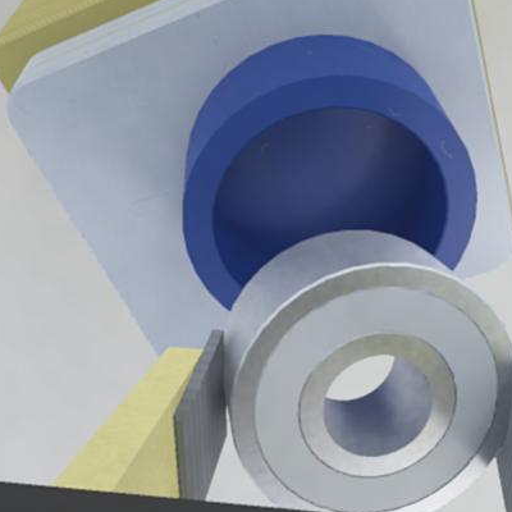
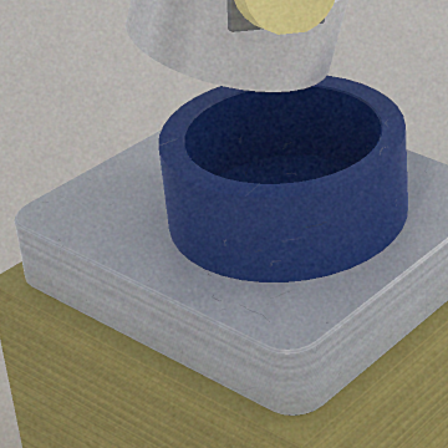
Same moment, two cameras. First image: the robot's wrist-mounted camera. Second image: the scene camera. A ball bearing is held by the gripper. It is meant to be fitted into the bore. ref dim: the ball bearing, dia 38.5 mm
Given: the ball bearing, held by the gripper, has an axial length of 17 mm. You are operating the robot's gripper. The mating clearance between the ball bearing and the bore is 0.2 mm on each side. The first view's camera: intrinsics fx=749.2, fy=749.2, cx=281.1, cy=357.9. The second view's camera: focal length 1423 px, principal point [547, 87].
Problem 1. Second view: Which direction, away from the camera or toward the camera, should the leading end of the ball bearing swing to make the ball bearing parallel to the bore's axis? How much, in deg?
away, 2°

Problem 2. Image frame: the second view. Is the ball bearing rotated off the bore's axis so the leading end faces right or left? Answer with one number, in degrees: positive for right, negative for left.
-17

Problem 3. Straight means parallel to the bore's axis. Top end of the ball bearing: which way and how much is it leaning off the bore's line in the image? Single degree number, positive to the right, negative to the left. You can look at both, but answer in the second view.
17°

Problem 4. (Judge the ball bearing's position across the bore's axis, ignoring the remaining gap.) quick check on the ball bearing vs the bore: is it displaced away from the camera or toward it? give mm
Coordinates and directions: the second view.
toward the camera, 4.4 mm

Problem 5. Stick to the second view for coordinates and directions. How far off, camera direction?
4.4 mm too close to the camera.

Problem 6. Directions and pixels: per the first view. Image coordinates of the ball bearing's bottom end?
[347, 356]

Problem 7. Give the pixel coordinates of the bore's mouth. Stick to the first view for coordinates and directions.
[330, 224]

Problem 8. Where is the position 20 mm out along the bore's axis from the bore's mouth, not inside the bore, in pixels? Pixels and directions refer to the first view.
[346, 292]

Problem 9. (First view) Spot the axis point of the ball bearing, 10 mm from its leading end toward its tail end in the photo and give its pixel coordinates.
[364, 383]

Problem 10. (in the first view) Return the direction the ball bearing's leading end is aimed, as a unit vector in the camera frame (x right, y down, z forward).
[-0.15, -0.38, 0.91]

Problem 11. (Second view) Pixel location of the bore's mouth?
[283, 130]

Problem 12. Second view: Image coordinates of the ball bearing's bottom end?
[229, 43]

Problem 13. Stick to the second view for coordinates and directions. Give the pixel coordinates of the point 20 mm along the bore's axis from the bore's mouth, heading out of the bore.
[276, 41]

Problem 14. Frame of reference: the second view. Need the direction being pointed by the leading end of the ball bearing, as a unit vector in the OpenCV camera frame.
[-0.30, 0.88, 0.37]

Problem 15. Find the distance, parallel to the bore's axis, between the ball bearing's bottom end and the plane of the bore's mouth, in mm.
22.6 mm

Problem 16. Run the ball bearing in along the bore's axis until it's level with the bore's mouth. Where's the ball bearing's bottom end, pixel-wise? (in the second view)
[239, 146]

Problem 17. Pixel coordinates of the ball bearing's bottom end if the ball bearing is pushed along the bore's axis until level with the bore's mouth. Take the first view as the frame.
[330, 274]
